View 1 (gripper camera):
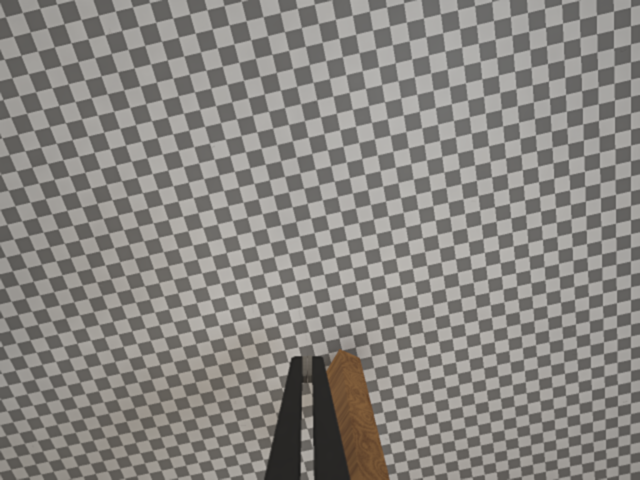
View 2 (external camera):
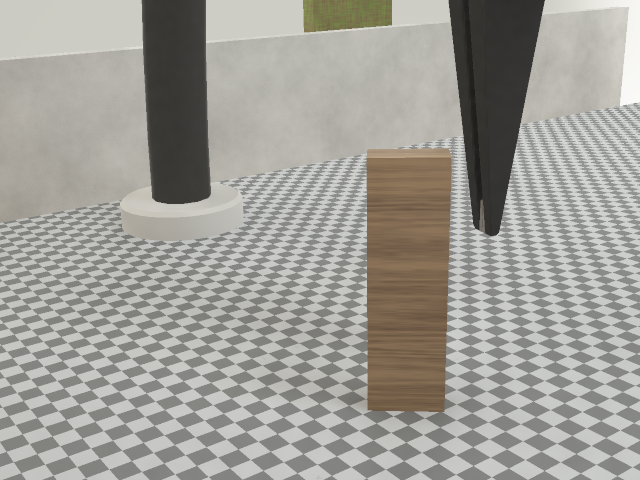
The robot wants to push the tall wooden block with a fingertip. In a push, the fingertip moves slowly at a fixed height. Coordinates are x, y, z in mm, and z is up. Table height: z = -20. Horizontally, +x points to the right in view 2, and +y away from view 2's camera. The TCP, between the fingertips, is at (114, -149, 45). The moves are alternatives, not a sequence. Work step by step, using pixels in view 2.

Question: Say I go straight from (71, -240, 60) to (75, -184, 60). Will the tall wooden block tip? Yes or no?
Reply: Center of mass: (406, 283)
Path: (411, 272) to (407, 224)
The push is 80 mm up, and the edge of the base is 8 mm past the center of mass.
Tipping takes table friction over about 0.1, and most tables have more.
Answer: Yes

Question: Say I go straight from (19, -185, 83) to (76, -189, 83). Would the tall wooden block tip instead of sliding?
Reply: Center of mass: (406, 283)
Path: (270, 174) to (411, 174)
The push is 103 mm up, and the edge of the base is 16 mm past the center of mass.
Tipping takes table friction over about 0.2, and most tables have more.
Answer: Yes

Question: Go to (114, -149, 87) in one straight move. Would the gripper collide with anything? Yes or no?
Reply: Path of the gripper's tip: (485, 231) to (489, 140)
Height above the table: 65 mm to 107 mm
Nothing is in the way.
Answer: No
